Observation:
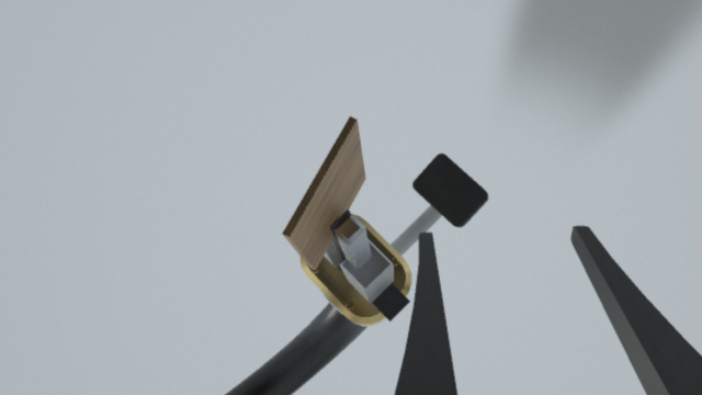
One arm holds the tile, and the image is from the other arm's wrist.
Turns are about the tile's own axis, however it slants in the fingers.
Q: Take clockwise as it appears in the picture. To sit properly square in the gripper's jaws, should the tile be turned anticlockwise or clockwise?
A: clockwise
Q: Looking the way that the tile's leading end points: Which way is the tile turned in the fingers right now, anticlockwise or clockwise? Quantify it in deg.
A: clockwise, 19°
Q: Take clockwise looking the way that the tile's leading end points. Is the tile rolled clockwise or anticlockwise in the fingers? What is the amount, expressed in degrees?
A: clockwise, 19°
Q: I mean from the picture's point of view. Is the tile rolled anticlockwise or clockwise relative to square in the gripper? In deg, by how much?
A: anticlockwise, 19°
